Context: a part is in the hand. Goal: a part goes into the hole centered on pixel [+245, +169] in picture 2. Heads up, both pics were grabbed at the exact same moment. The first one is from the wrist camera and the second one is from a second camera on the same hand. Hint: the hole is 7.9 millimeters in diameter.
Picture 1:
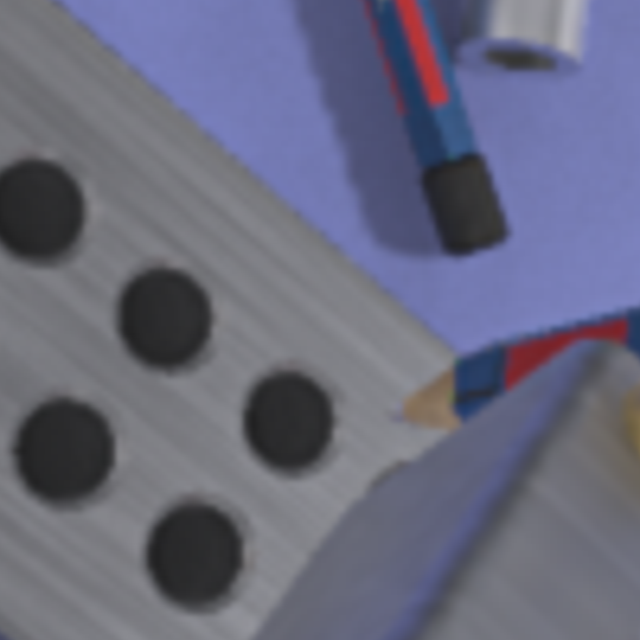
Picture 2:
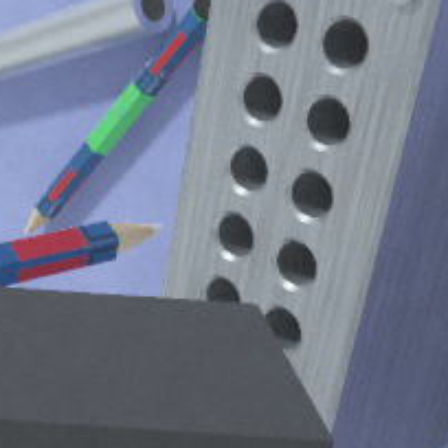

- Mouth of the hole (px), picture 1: (294, 419)
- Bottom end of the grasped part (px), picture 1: (391, 415)
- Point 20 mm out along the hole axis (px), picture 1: (415, 389)
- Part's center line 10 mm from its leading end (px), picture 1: (468, 398)
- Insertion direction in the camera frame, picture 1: [-0.62, 0.20, 0.75]
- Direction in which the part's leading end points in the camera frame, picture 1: [-0.66, 0.20, 0.72]
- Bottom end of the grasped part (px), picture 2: (163, 227)
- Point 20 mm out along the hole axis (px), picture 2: (168, 191)
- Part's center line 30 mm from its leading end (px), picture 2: (19, 260)
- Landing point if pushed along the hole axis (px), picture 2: (268, 195)
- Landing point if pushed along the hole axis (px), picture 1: (228, 452)

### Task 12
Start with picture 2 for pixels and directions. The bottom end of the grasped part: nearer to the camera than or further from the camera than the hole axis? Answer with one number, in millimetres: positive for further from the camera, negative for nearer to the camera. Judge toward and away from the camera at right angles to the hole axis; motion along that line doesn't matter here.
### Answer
-3

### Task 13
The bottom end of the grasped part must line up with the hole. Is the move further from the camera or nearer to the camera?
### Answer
Further

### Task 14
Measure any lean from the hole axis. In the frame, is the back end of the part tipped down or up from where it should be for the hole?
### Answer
up

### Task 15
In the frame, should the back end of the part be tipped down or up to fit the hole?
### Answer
down

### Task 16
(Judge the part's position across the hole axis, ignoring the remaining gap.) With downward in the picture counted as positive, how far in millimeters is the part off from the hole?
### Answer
+5 mm
